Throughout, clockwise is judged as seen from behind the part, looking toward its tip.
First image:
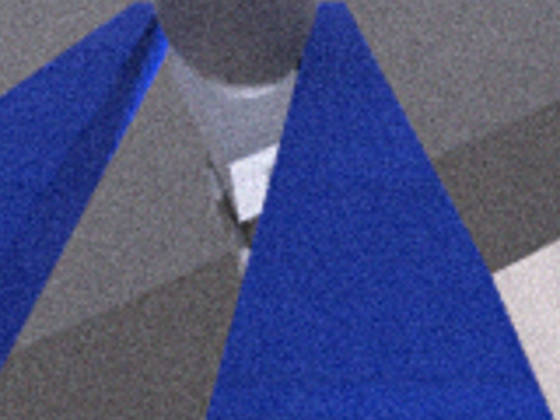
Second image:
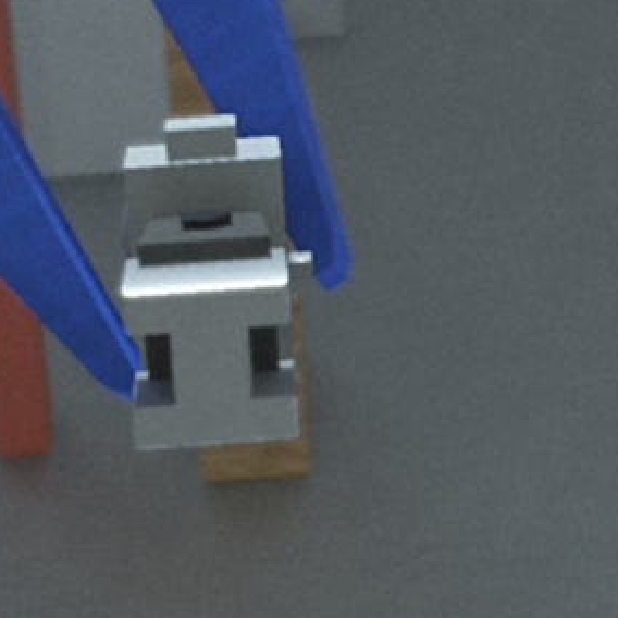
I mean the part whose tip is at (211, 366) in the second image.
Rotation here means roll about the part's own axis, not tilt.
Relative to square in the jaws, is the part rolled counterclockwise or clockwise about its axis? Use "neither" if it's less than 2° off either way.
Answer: counterclockwise
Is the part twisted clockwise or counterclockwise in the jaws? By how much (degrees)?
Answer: 28° counterclockwise
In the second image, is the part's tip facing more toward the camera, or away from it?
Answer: toward
